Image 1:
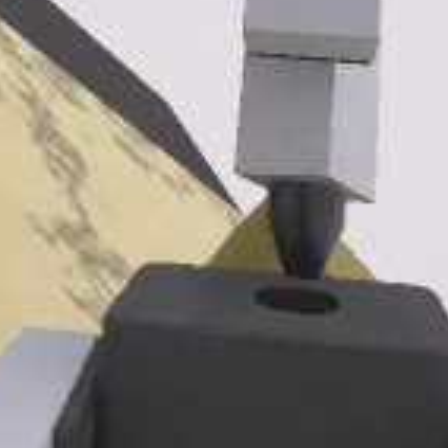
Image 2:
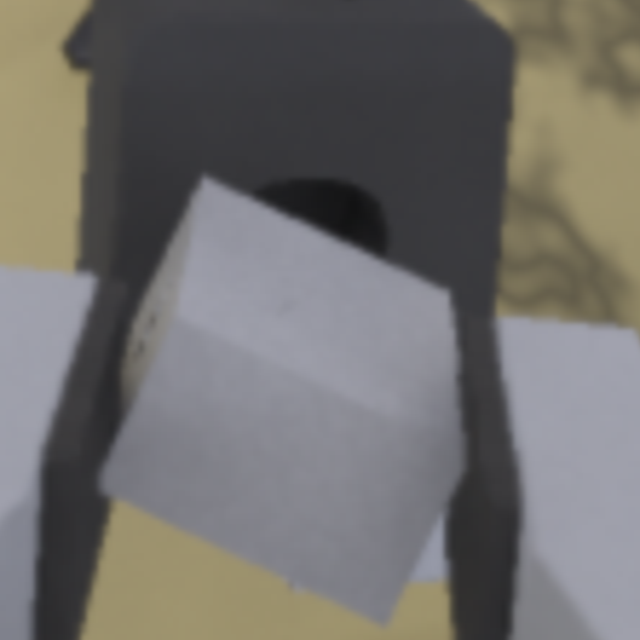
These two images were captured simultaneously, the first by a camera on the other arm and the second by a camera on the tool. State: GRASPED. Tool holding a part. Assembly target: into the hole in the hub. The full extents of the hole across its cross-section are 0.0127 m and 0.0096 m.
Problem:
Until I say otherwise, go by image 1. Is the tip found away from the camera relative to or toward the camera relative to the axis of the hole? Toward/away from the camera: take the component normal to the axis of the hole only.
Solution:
away
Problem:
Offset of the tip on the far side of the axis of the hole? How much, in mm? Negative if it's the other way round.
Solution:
+1.6
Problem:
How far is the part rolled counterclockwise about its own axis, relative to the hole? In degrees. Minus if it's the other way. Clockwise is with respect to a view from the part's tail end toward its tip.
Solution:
-21
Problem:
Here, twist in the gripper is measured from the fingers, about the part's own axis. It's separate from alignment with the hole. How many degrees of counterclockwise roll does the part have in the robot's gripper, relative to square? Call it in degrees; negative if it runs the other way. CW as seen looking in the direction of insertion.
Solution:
-21
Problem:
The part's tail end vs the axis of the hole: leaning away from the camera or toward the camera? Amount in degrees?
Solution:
away, 16 deg
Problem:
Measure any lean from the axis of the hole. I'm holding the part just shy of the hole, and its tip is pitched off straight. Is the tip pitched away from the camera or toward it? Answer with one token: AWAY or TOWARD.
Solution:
TOWARD
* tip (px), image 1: [301, 277]
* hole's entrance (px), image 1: [297, 299]
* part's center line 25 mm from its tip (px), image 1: [315, 65]
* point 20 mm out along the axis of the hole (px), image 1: [308, 121]
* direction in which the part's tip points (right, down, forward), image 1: [-0.09, 0.93, -0.36]
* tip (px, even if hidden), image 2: [294, 249]
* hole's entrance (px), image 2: [307, 242]
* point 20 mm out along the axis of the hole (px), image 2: [386, 366]
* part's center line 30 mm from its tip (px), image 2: [282, 452]
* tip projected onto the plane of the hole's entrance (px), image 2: [286, 237]
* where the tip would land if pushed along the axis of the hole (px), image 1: [300, 296]
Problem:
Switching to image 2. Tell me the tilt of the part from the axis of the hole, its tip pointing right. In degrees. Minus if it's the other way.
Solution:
+16
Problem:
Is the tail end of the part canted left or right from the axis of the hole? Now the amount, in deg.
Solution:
left, 16 deg
